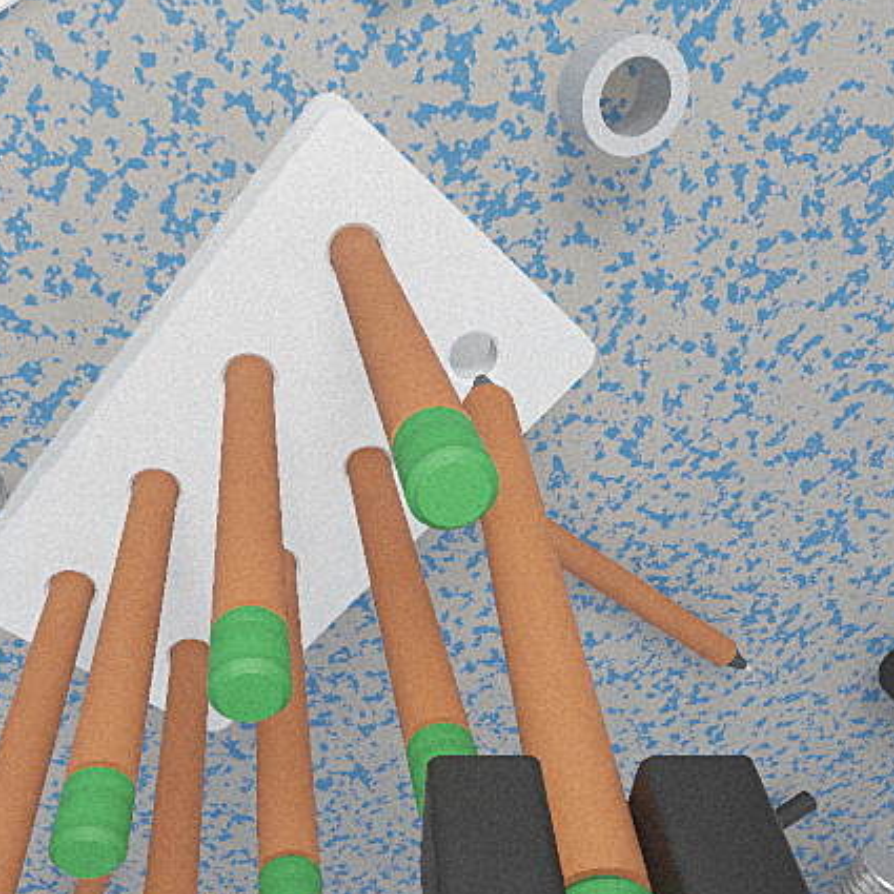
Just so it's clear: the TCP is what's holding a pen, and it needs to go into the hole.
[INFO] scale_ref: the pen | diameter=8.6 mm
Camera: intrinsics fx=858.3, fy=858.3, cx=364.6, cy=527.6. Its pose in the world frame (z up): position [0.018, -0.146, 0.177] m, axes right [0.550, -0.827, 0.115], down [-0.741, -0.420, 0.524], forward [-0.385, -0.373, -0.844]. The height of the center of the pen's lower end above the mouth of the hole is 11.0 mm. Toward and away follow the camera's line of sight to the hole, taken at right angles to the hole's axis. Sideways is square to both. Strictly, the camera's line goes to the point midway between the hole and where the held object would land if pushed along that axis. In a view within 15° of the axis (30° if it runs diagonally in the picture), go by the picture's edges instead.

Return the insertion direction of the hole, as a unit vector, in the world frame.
[0.00, 0.00, -1.00]

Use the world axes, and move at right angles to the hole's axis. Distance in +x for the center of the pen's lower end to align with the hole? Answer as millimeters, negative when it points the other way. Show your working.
Move right ≈ 0.5 mm, along [0.92, -0.40, 0.00]
Move away from the camera ≈ 2.3 mm, along [-0.40, -0.92, 0.00]
x: 0.5 × 0.92 + 2.3 × -0.4 = -0.5 mm
So: -0.5

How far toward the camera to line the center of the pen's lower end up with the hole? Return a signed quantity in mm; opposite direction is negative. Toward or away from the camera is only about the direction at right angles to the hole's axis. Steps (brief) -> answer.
Leading end at (479, 372), hole at (474, 358)
Gap along the axis ≈ 11.0 mm
Pushed straight in, it lands at (465, 350)
Its miss has a component of 11.7 px toward the camera
Scale that way ≈ 4.97 px/mm
Offset = 11.7 / 4.97 = 2.4 mm
So: -2.4

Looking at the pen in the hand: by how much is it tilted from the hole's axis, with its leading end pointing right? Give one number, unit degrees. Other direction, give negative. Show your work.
Leading end at (479, 372)
50 mm back along its center line: (521, 555)
If it were straight, that would be at (571, 523)
The difference has a component of 60.0 px left
At about 8.12 px/mm, that's 60.0 / 8.12 = 7.4 mm
Its tail end leans asin(7.4 / 50) = 9° that way, so its leading end points right
So: 9

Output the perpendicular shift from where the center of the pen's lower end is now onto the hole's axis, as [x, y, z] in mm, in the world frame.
[-0.4, -2.4, 0.0]

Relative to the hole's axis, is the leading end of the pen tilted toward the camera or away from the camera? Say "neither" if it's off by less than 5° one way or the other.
neither

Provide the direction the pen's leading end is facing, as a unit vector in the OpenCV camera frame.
[0.00, -0.61, 0.80]

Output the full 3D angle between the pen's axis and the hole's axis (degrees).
9°
